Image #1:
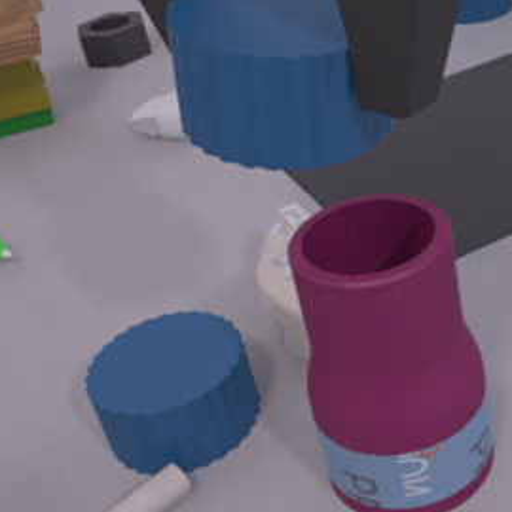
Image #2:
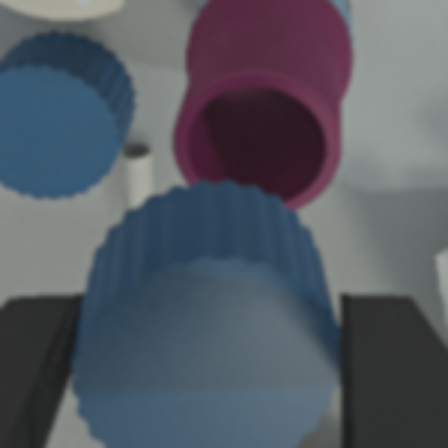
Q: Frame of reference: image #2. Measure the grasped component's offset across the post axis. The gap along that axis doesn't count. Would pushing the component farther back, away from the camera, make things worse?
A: Yes
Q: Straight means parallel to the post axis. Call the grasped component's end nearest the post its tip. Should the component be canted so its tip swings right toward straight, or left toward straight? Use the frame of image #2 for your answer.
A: Right
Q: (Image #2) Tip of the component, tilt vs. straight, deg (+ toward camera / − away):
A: -5°
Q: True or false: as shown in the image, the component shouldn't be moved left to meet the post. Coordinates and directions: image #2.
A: True
